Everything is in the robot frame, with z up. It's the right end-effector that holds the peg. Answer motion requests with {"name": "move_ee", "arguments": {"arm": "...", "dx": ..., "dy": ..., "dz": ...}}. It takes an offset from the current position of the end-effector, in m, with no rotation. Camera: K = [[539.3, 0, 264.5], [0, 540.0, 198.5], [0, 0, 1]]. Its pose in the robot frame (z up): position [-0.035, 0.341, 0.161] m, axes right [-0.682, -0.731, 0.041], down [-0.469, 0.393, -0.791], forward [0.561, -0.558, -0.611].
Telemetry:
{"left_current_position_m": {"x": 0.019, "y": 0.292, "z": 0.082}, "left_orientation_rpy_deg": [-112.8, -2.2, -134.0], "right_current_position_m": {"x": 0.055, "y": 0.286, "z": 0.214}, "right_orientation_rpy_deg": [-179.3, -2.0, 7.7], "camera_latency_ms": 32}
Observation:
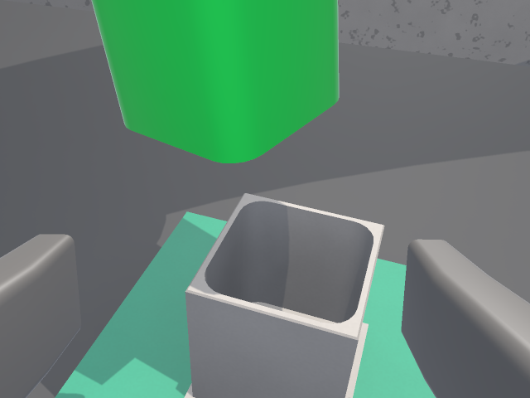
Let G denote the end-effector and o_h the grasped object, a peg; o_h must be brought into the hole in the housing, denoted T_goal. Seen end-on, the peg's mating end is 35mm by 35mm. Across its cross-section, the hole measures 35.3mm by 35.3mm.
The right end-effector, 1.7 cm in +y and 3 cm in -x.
{"name": "move_ee", "arguments": {"arm": "right", "dx": -0.030, "dy": 0.017, "dz": 0.000}}
